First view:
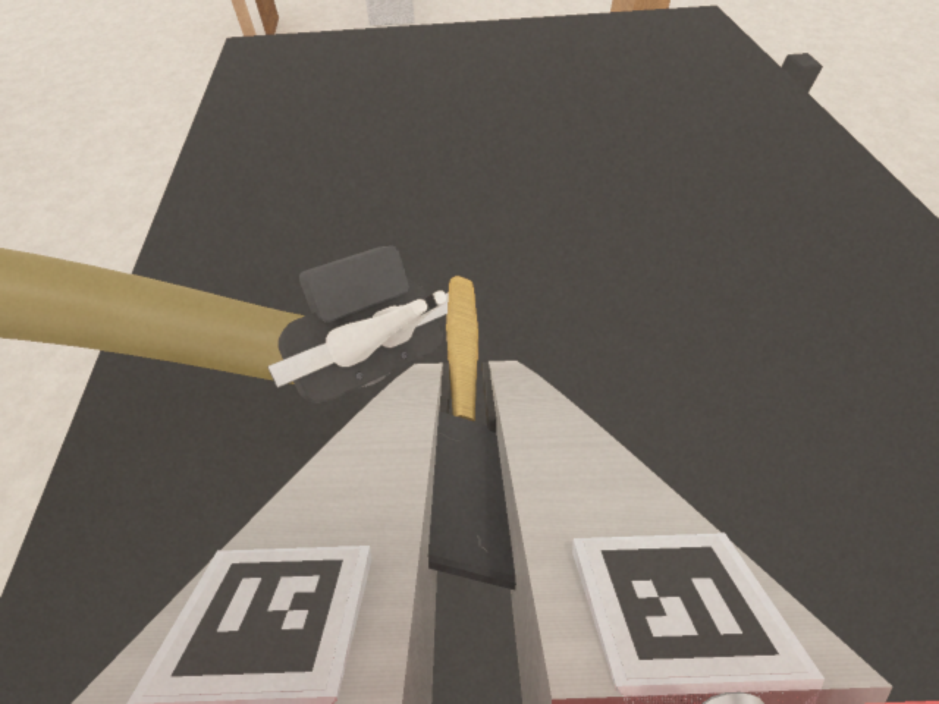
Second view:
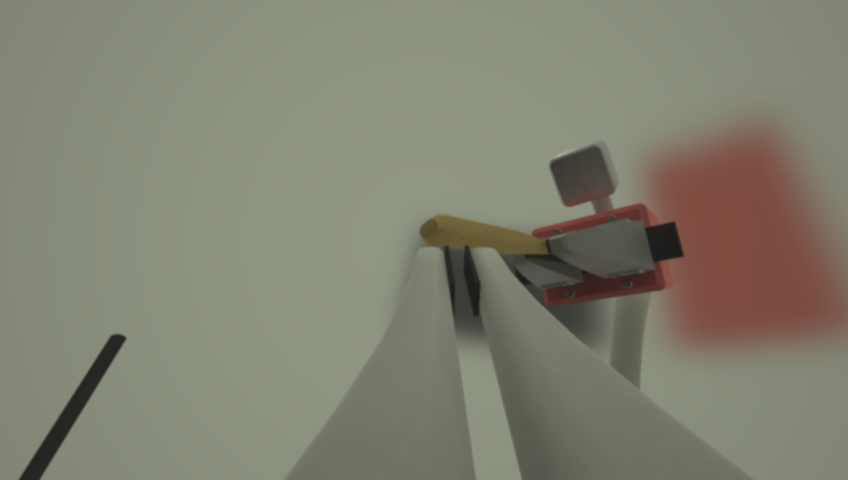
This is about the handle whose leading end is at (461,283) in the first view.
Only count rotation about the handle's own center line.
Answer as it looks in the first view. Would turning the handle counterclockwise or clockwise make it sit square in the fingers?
counterclockwise
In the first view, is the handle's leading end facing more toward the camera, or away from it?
away
